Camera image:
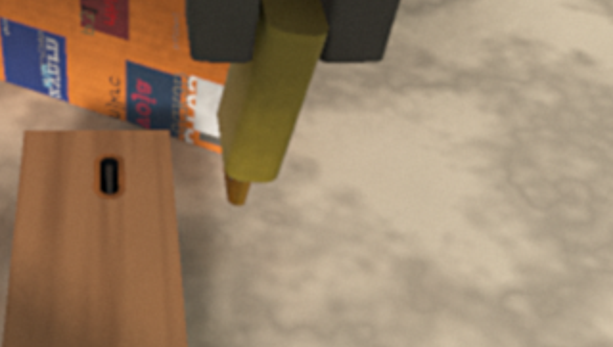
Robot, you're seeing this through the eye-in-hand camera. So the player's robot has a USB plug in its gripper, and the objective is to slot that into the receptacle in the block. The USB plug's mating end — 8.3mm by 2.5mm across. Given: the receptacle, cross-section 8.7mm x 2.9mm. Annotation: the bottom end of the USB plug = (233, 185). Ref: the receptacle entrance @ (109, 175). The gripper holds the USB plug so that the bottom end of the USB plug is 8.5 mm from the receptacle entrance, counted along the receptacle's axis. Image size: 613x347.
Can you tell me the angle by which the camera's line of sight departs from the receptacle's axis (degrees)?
49°

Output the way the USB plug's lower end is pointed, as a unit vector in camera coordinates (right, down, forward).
[-0.17, 0.70, 0.69]

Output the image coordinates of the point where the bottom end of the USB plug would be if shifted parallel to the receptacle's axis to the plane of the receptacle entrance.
(228, 231)

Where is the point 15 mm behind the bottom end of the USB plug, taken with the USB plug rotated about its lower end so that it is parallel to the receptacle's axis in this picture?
(244, 93)

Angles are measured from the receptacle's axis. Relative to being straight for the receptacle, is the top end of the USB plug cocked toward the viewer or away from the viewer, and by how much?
Toward the viewer, 2°

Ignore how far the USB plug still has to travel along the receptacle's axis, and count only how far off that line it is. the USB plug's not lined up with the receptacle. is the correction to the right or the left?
to the left

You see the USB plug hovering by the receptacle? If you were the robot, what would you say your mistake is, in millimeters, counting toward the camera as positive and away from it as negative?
+10.6 mm

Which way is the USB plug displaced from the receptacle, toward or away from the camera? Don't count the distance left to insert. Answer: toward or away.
toward

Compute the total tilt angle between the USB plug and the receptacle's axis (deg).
8°
